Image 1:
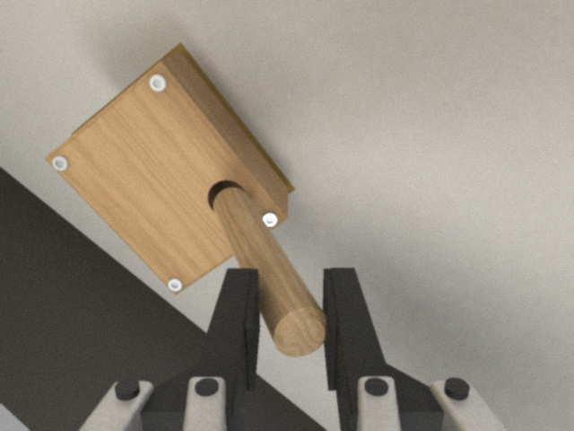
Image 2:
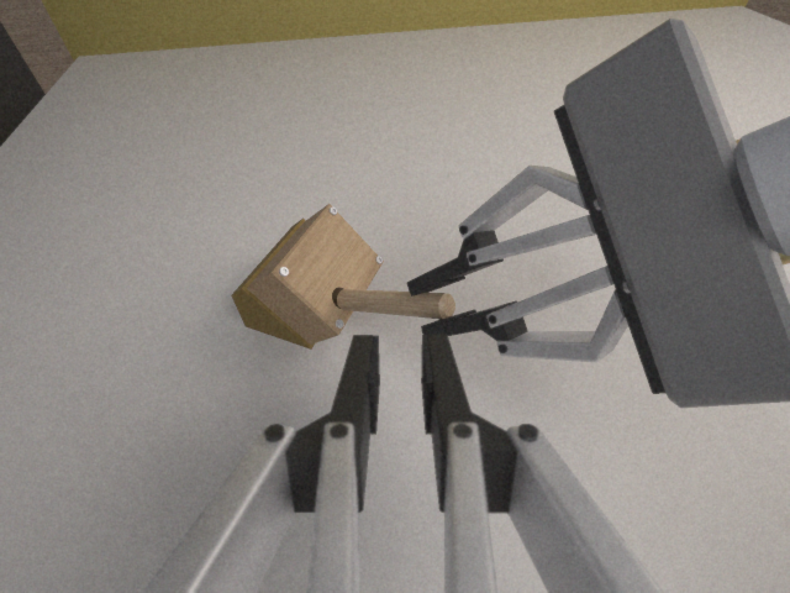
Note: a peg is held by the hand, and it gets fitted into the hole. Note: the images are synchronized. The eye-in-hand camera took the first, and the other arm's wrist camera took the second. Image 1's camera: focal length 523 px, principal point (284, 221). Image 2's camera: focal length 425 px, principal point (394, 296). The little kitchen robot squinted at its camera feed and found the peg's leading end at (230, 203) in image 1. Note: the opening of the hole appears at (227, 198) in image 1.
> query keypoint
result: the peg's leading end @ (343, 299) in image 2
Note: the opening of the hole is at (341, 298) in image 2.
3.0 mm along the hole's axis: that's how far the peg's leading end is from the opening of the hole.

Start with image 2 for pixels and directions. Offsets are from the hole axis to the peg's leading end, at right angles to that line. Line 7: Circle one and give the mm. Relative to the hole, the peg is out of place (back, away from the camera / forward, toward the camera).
Forward, toward the camera, 1 mm

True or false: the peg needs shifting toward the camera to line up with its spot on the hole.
False

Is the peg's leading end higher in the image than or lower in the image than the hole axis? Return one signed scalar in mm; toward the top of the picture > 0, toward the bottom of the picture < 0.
-2

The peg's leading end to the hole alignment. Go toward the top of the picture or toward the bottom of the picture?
Up

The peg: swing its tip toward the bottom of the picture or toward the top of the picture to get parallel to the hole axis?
Down

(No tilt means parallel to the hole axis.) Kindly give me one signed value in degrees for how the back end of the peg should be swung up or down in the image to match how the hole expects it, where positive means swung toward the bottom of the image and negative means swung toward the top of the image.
-17°
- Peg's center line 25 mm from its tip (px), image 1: (243, 227)
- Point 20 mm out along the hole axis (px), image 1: (221, 217)
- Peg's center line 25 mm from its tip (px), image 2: (366, 301)
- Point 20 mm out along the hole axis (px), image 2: (357, 290)
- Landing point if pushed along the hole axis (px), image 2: (341, 300)
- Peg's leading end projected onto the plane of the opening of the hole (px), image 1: (231, 200)

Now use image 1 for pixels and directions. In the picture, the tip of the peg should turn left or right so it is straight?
right

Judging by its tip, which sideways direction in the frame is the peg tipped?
Left
